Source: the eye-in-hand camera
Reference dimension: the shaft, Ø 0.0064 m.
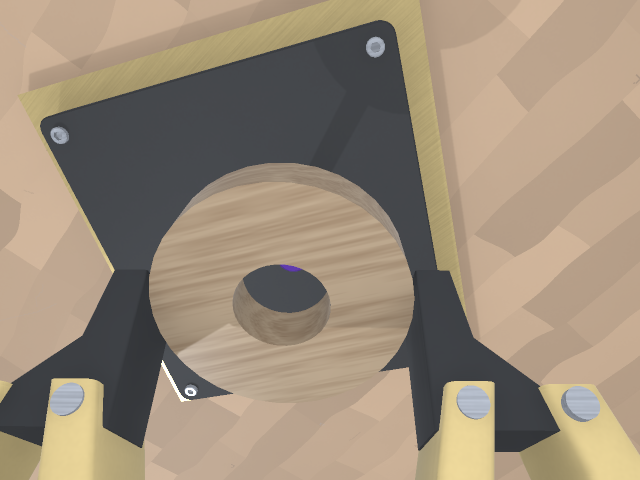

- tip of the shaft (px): (292, 259)
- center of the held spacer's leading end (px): (286, 276)
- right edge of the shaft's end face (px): (305, 262)
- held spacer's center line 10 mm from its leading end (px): (281, 305)
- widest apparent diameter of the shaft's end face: 27 px
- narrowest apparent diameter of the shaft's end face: 23 px
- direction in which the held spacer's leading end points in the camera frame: [0.02, -0.45, 0.89]
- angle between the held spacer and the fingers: 29°
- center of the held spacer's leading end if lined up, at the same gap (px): (291, 262)
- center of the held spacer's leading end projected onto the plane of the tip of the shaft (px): (287, 273)

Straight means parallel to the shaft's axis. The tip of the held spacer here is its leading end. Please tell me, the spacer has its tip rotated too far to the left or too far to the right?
Too far to the left.

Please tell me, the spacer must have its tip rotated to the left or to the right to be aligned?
To the right.

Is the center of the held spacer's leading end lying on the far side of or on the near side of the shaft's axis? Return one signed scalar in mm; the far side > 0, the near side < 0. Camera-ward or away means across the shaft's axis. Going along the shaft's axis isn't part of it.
3

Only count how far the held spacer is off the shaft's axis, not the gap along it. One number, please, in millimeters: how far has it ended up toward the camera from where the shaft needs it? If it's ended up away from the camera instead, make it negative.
-3 mm
